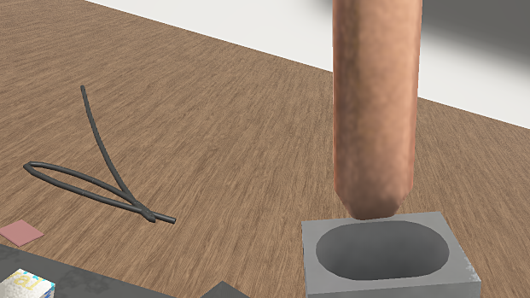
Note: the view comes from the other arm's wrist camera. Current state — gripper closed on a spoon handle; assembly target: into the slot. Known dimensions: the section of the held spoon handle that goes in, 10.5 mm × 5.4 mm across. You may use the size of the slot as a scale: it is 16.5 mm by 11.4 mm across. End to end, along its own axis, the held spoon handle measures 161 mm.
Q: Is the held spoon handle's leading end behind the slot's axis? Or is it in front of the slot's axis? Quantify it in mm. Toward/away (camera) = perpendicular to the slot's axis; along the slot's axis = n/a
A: Behind, 5 mm
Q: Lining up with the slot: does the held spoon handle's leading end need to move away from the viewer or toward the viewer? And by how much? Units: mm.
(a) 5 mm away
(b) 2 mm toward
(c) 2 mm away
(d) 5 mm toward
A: d
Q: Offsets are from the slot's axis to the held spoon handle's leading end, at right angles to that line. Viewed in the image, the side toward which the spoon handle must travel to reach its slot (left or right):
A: Right
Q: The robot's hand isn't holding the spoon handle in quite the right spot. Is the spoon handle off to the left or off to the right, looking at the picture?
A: It's off to the left.
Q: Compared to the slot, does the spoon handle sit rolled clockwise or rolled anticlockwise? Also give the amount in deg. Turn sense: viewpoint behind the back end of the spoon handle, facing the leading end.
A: Anticlockwise, 6°
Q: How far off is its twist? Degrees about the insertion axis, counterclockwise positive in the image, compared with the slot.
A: +6
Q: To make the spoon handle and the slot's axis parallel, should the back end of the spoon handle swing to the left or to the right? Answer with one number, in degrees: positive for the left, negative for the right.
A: +1
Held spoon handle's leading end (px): (372, 212)
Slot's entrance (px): (381, 247)
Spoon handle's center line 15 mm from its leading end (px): (374, 106)
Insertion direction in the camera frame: [0.05, 0.94, 0.32]
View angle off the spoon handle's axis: 58°
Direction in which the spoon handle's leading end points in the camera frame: [0.03, 0.95, 0.32]
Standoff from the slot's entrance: 2 mm
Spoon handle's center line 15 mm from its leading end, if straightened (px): (372, 106)
